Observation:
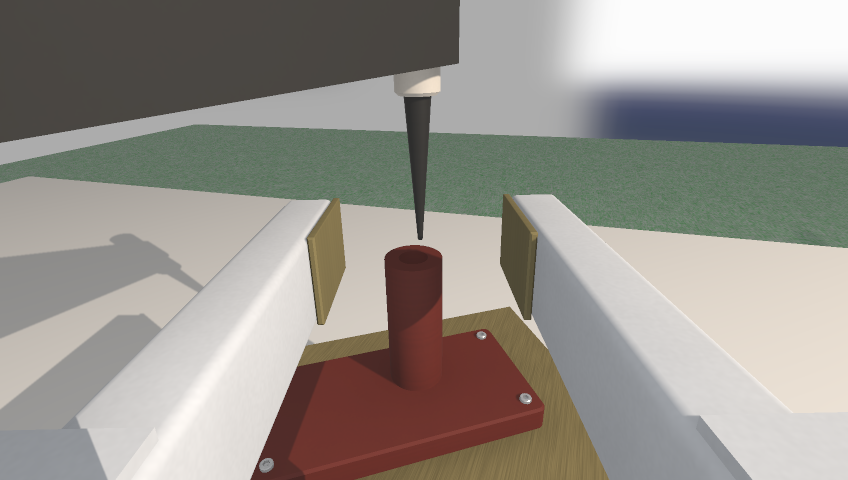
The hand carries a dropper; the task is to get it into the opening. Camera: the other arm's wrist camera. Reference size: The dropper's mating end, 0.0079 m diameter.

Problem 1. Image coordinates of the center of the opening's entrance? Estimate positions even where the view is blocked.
[413, 257]

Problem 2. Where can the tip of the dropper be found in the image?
[420, 239]

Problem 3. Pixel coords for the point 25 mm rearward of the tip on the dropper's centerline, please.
[418, 163]

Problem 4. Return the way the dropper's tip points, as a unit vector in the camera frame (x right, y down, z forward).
[0.02, 0.92, 0.39]

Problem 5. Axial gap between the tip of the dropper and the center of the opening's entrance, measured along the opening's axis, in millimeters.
7.6 mm

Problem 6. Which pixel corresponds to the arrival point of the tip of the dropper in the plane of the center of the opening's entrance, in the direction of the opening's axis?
[420, 259]

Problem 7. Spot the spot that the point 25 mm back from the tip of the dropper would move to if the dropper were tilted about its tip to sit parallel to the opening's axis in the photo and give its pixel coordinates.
[418, 163]

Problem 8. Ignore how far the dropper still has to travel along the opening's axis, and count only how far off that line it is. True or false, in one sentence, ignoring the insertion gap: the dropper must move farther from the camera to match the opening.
True, it must move farther from the camera.

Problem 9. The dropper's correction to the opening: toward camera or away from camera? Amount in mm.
Away from camera, 2.0 mm.

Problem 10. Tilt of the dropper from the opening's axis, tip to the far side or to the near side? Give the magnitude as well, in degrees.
0 degrees

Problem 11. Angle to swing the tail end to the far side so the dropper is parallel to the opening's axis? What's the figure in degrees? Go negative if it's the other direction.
0
